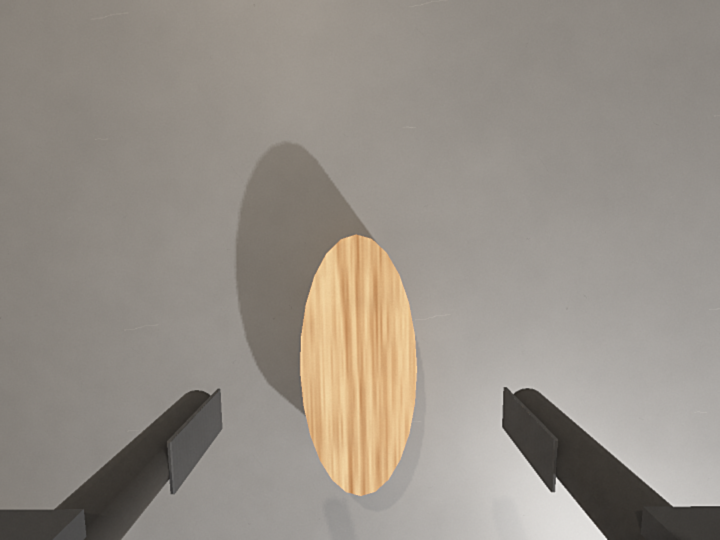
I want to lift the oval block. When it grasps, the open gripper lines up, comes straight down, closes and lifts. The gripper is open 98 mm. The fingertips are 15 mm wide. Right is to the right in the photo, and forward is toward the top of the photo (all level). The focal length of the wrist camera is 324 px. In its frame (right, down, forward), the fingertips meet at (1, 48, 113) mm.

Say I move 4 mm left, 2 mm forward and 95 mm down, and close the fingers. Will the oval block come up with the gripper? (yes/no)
yes

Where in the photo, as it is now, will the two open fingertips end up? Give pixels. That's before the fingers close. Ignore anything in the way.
(278, 328) and (431, 327)

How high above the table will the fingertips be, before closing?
26 mm
